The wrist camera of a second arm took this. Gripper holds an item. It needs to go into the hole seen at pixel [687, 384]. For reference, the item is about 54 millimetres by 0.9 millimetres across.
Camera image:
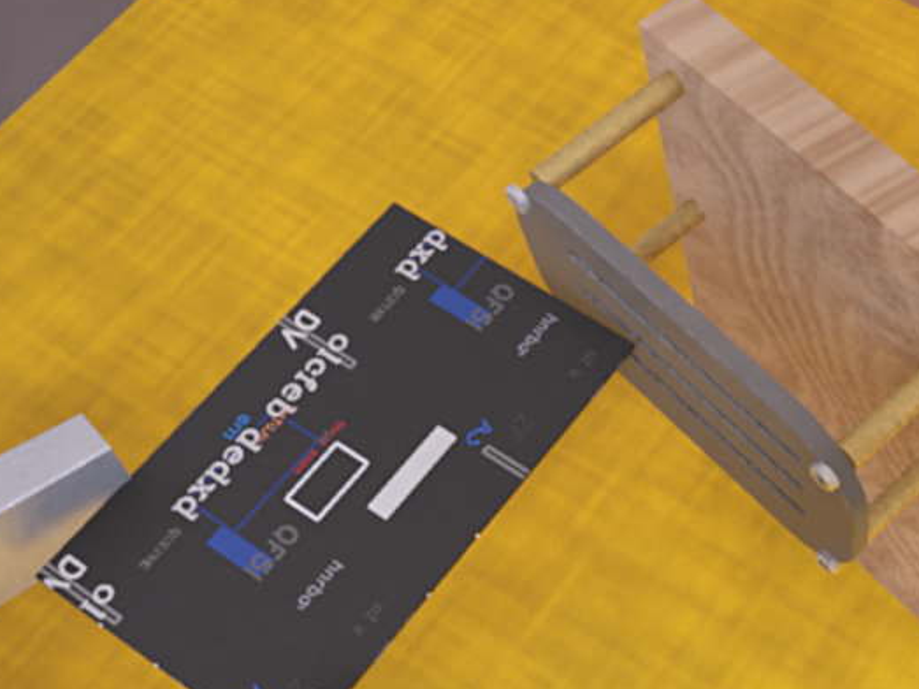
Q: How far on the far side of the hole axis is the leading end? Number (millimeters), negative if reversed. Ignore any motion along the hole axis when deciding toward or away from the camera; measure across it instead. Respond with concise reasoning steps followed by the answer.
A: Leading end at (512, 271), hole at (687, 384)
Gap along the axis ≈ 6.9 mm
Pushed straight in, it lands at (542, 248)
Its miss has a component of 26.5 px away from the camera
Scale that way ≈ 1.46 px/mm
Offset = 26.5 / 1.46 = 18.2 mm
=> +18.2
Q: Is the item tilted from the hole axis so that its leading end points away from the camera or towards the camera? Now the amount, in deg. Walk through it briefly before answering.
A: If it were straight, the item would be seen about 78° from end-on
It's seen about 71° from end-on
Its rear end leans 78 - 71 = 7° towards the camera, so its leading end points away from the camera
=> away, 7°
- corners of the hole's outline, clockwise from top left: (581, 284), (799, 484), (799, 489), (583, 291)
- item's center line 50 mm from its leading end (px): (318, 489)
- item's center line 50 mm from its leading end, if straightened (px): (276, 453)
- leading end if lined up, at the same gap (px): (656, 409)
